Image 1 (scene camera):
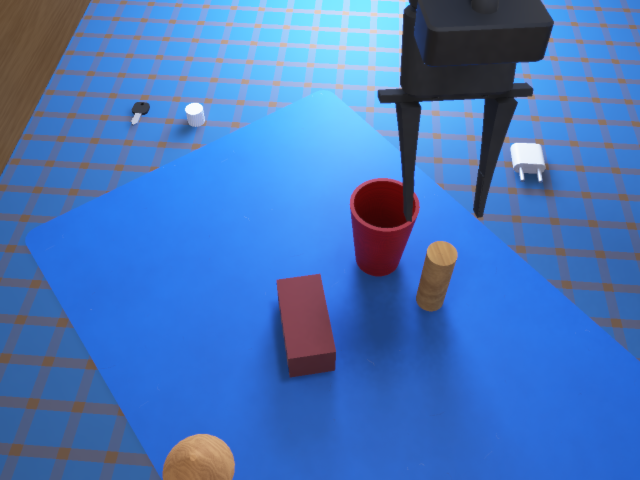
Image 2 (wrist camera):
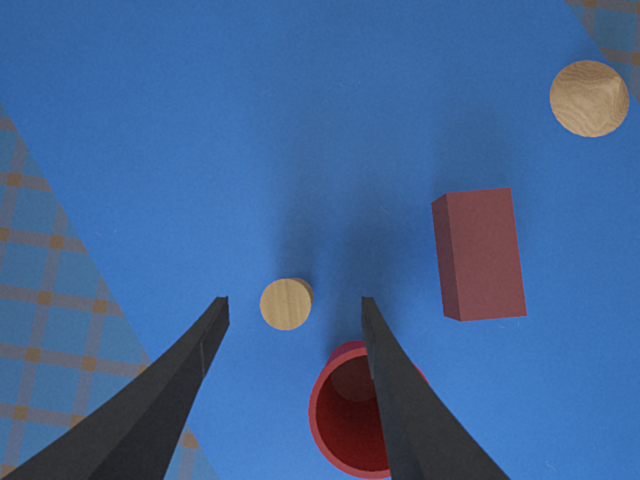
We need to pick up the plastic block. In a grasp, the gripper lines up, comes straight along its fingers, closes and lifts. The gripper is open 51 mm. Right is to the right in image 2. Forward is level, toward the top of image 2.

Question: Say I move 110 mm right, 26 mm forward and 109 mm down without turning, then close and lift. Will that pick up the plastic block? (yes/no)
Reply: yes

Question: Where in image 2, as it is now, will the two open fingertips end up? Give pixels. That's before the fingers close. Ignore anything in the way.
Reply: (436, 255) and (514, 255)

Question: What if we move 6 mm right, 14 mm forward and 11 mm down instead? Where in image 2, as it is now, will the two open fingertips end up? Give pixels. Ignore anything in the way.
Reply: (250, 273) and (373, 273)

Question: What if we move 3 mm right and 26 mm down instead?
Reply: (248, 305) and (362, 305)

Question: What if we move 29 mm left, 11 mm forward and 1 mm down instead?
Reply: (156, 281) and (286, 281)
